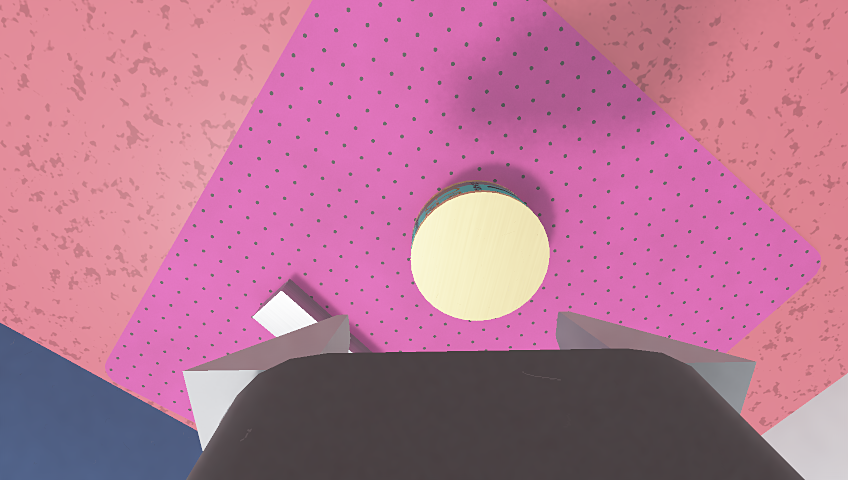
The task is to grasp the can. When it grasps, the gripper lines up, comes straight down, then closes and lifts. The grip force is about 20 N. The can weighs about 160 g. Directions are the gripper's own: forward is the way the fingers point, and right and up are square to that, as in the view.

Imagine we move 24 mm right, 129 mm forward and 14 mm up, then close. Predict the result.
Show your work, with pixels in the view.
Open fingertips: [420, 192] and [530, 191]
Their height above the table: 22 mm
Way in: clear.
The fingers overlap it by 13 mm from their tips.
They meet a corner or a slope.
That's too steep for friction to hold.
Answer: It slips out as the fingers close.
